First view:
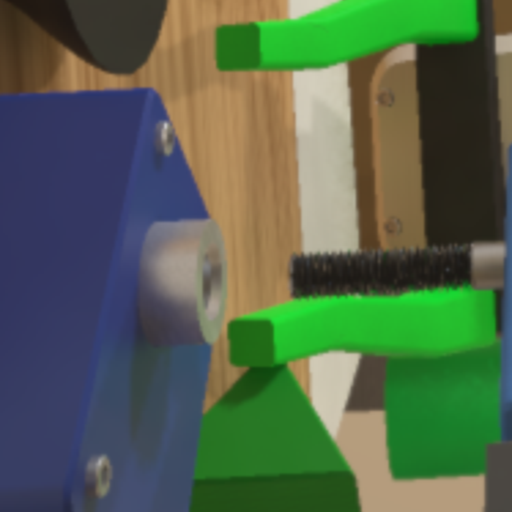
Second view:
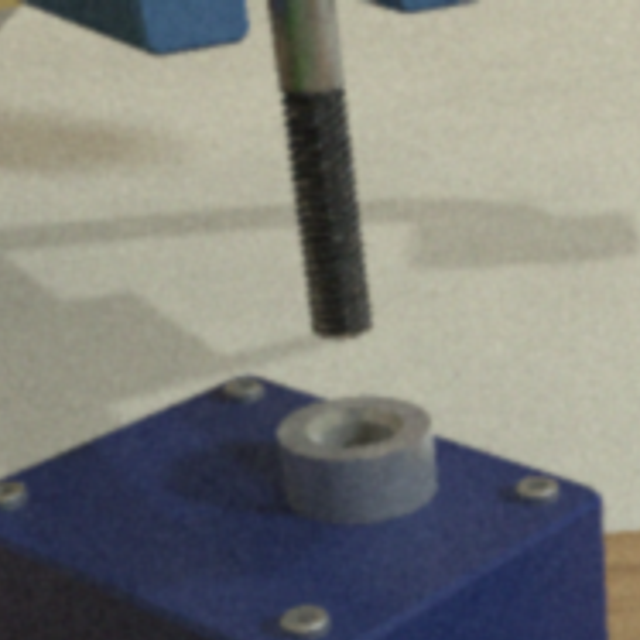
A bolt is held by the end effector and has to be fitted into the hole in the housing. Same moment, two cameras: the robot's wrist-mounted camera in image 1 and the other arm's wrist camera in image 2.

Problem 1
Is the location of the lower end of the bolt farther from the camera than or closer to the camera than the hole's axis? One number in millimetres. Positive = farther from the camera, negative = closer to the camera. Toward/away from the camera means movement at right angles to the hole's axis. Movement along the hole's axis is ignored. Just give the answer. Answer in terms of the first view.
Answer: -0.1

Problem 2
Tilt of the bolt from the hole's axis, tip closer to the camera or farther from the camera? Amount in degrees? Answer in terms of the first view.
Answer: 0°

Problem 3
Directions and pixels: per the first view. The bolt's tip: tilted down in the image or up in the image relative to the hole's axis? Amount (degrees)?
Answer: 0°
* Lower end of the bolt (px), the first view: (292, 276)
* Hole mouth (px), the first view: (212, 280)
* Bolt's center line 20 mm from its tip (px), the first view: (454, 267)
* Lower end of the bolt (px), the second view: (342, 329)
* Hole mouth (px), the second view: (354, 426)
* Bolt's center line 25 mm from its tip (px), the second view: (307, 51)
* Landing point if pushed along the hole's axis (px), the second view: (355, 426)
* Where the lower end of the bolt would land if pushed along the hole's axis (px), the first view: (212, 280)
